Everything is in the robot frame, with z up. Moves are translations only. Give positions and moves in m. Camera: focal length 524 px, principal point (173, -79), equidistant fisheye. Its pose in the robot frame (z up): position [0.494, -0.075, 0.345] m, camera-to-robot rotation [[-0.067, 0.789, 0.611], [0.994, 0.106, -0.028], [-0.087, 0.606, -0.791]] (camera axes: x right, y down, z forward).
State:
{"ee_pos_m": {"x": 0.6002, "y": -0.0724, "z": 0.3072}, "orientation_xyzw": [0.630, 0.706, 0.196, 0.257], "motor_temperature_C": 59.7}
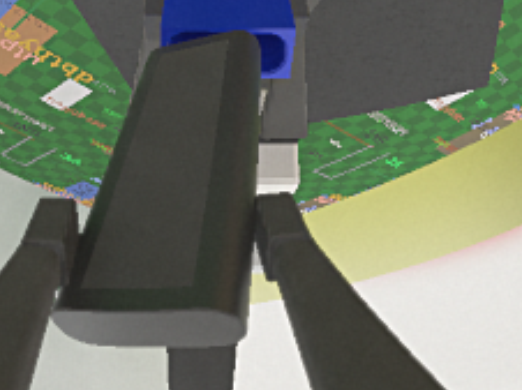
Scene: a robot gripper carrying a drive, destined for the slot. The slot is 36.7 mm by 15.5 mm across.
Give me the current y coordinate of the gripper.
-0.0724 m
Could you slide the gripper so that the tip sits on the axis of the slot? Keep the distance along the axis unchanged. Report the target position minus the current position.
{"x": -0.0010, "y": 0.0073, "z": -0.0002}
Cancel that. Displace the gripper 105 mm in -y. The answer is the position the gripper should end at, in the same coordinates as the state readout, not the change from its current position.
{"x": 0.6002, "y": -0.1774, "z": 0.3072}
